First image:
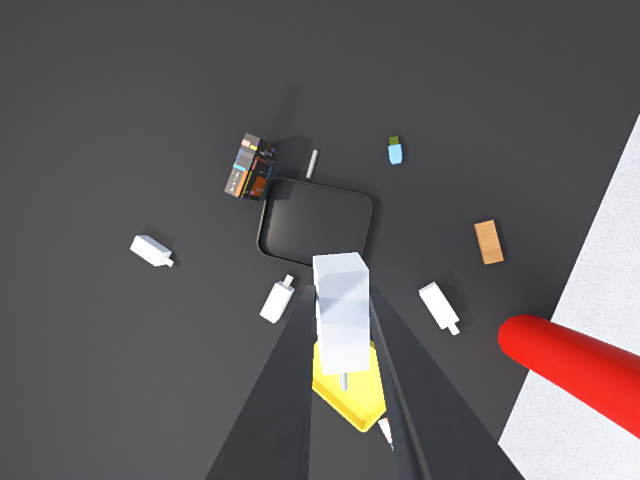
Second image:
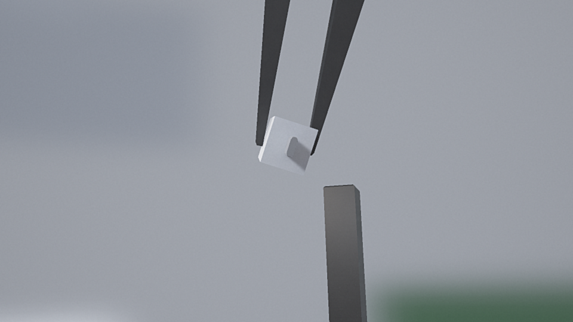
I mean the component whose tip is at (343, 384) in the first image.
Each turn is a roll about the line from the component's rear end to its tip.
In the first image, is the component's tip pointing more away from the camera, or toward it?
Away

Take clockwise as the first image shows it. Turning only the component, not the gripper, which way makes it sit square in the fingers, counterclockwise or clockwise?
Clockwise
